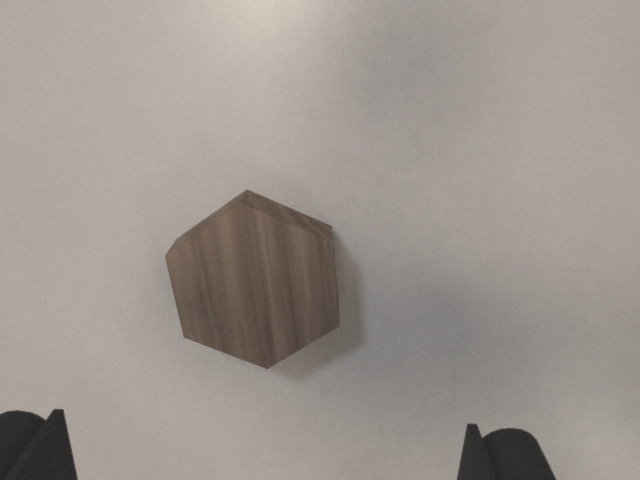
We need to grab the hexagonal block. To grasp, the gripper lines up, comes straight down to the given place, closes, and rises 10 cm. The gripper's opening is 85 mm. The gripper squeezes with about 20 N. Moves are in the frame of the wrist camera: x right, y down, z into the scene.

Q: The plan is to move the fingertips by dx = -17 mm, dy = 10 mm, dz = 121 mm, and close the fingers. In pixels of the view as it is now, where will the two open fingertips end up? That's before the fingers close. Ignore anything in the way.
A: (163, 362) and (351, 369)

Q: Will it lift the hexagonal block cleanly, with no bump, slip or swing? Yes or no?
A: No

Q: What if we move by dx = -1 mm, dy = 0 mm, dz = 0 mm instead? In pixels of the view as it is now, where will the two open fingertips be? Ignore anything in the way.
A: (67, 445) and (454, 459)

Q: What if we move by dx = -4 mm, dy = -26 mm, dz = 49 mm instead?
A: (132, 299) and (403, 309)

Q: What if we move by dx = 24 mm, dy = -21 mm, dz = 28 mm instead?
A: (209, 328) and (521, 339)

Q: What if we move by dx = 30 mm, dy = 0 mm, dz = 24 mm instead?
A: (228, 409) and (547, 421)

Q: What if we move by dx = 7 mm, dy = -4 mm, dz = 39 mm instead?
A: (159, 381) and (447, 391)
